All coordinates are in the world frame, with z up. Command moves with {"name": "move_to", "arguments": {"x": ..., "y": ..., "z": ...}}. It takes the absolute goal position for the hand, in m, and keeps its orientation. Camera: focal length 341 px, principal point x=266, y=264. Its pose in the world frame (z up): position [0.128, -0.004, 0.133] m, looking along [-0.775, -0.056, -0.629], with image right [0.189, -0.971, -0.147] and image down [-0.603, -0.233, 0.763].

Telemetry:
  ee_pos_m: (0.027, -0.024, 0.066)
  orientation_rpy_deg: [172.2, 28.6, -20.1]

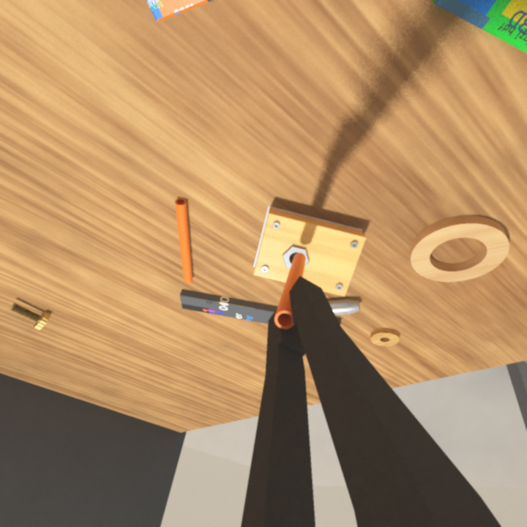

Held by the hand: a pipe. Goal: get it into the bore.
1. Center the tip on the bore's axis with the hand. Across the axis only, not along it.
{"name": "move_to", "arguments": {"x": 0.024, "y": -0.023, "z": 0.068}}
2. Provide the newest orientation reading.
[172.2, 28.6, -20.1]
